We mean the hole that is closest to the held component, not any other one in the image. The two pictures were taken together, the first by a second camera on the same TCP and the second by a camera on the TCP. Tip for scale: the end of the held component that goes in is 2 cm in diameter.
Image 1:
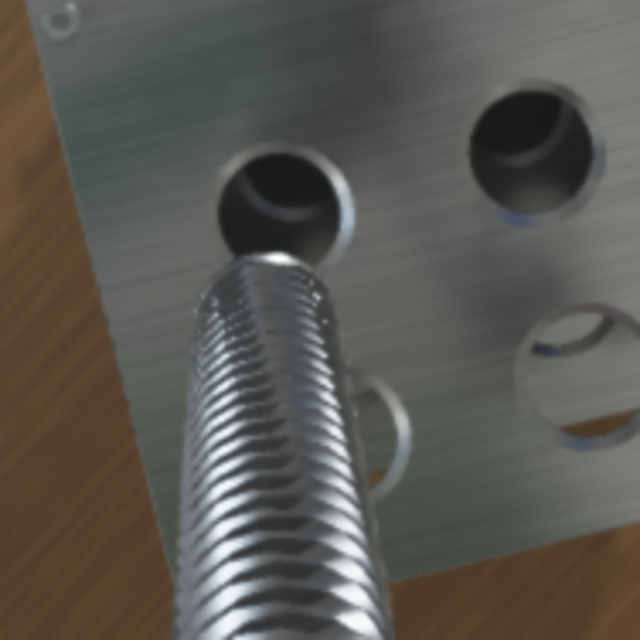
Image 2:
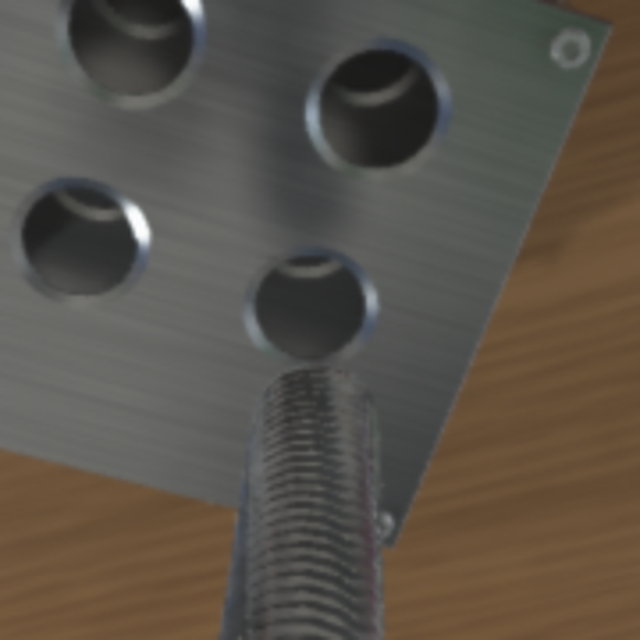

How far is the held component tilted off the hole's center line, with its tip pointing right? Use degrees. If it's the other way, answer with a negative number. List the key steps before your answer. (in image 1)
Tip at [265, 320]
50 mm back along its center line: [276, 525]
If it were straight, that would be at [227, 493]
The difference has a component of 55.2 px right
At about 9.99 px/mm, that's 55.2 / 9.99 = 5.5 mm
Its back end leans asin(5.5 / 50) = 6° that way, so its tip points left
So: -6
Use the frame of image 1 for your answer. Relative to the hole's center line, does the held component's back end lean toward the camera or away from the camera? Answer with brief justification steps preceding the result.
Tip at [265, 320]
50 mm back along its center line: [276, 525]
If it were straight, that would be at [227, 493]
The difference has a component of 22.0 px away from the camera
At about 9.95 px/mm, that's 22.0 / 9.95 = 2.2 mm
Its back end leans asin(2.2 / 50) = 3° that way, so its tip points toward the camera
So: Away
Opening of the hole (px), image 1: [279, 216]
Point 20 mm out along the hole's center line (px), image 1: [270, 252]
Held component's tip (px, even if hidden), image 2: [315, 419]
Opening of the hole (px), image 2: [310, 309]
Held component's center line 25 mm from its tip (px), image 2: [311, 488]
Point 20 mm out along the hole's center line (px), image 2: [312, 360]
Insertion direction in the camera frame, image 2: [-0.02, -0.57, 0.82]
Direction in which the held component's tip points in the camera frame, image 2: [0.02, -0.48, 0.88]
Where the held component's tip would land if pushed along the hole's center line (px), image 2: [310, 298]
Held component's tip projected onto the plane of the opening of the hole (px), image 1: [286, 227]
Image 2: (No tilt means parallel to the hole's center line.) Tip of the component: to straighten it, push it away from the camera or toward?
Toward
